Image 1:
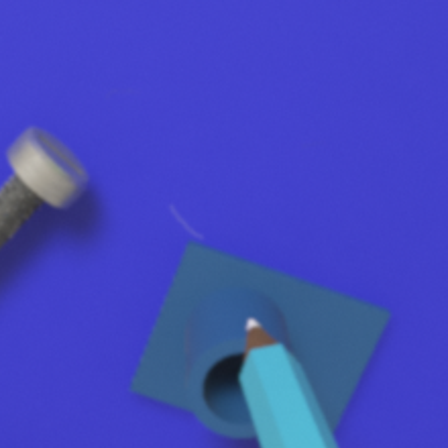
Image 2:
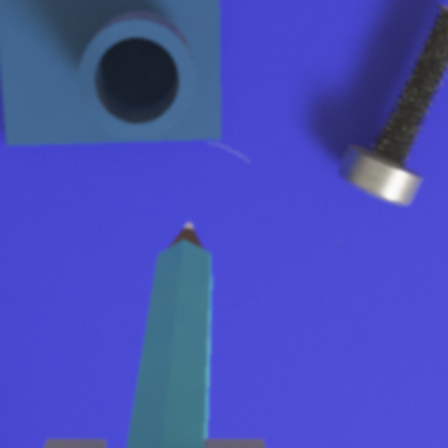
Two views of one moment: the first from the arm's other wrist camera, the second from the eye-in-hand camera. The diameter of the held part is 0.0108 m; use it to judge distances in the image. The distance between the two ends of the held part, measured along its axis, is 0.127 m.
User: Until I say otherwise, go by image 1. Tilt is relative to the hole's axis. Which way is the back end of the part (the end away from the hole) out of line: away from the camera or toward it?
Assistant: Toward it
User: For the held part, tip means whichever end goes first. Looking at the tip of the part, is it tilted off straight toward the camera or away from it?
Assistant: Away
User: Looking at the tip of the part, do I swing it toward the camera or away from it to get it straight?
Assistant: Toward
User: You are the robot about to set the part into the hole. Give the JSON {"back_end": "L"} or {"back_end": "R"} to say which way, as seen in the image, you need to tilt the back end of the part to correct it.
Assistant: {"back_end": "L"}
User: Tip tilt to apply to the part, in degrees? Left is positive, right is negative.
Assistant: -5°
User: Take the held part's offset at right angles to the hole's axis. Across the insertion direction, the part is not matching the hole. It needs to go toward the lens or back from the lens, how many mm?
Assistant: Back from the lens, 27 mm.
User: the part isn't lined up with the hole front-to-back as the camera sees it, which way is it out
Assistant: forward, toward the camera
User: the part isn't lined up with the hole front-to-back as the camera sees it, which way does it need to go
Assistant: back, away from the camera
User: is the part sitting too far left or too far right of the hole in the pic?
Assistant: too far right
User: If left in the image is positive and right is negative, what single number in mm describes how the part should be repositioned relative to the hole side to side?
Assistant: +4 mm
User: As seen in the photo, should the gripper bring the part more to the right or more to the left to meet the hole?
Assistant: It should bring it more to the left.
